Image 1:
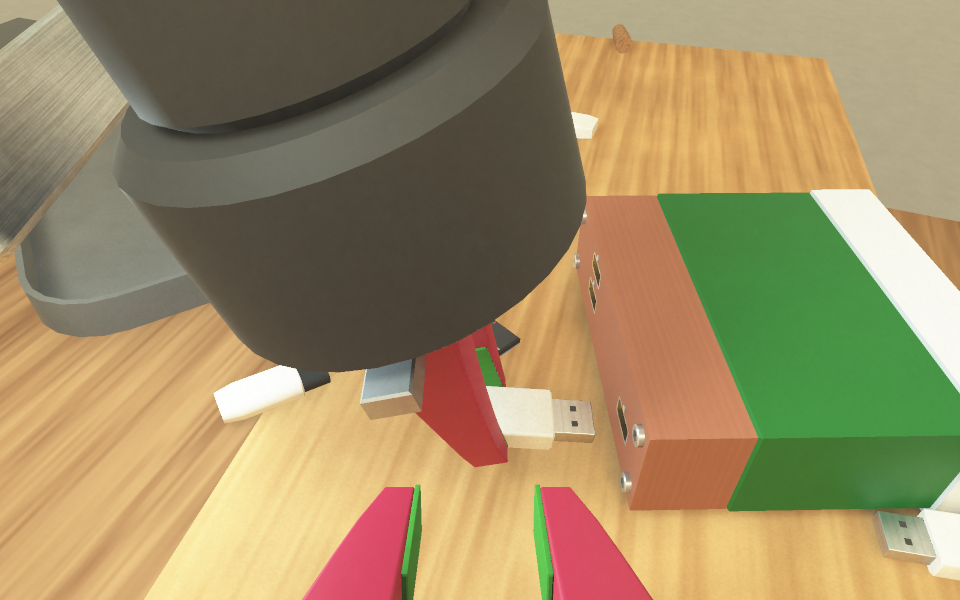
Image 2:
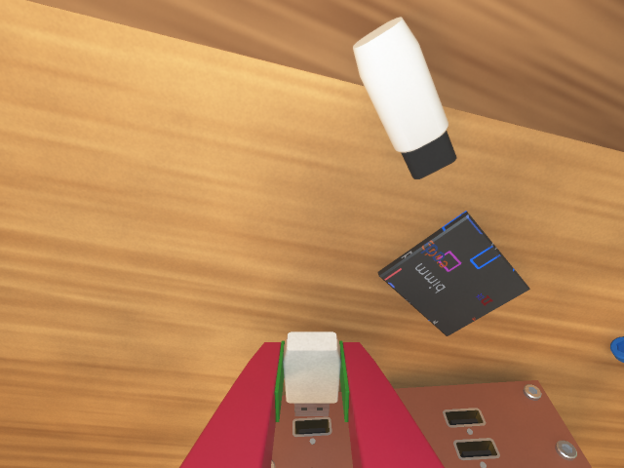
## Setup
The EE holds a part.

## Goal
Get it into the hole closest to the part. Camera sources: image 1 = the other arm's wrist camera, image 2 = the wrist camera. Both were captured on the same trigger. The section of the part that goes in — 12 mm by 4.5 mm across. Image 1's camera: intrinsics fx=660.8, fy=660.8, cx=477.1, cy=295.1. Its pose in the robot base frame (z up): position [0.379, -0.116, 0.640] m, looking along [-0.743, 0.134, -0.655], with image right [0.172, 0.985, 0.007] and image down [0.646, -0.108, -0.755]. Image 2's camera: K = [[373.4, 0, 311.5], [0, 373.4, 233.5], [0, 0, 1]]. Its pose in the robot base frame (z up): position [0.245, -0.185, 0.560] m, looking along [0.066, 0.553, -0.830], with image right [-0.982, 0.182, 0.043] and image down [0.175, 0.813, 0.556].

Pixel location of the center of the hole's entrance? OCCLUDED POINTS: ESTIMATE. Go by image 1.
x=622, y=420

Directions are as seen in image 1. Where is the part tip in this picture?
x=591, y=421

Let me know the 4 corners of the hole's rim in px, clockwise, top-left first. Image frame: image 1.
x=619, y=398, x=627, y=432, x=625, y=443, x=617, y=409

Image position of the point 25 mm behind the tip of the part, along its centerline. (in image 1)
x=506, y=416

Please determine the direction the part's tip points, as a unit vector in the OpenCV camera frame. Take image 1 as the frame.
[1.00, 0.07, 0.05]

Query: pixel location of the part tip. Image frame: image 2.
x=312, y=410

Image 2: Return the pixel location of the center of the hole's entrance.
x=311, y=426

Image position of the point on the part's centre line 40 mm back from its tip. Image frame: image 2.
x=312, y=342

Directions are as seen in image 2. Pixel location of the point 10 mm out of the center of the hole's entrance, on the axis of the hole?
x=311, y=411

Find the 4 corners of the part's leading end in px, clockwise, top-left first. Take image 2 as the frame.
x=295, y=404, x=328, y=404, x=329, y=416, x=294, y=416

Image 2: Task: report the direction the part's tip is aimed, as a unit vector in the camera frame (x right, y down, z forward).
[0.00, 0.78, 0.62]

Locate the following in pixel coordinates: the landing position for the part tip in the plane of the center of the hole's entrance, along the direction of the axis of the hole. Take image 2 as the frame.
x=312, y=424

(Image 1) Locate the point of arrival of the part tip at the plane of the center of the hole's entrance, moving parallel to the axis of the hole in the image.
x=621, y=421

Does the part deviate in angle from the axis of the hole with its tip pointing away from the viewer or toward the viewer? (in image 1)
Away

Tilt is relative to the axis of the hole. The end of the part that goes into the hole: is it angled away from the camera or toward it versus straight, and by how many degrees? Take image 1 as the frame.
Away from the camera, 3°

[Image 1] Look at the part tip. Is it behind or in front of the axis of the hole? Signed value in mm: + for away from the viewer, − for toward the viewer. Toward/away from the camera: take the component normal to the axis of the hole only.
1.0

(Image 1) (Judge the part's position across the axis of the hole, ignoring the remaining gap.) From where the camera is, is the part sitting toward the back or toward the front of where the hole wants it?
back

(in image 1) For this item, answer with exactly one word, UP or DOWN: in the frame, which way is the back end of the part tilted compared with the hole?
UP

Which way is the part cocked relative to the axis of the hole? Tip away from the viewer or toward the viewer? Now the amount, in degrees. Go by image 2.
Away, 5 deg

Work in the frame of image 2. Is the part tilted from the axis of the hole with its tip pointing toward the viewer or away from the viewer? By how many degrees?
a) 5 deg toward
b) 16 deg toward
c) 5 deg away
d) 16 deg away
c
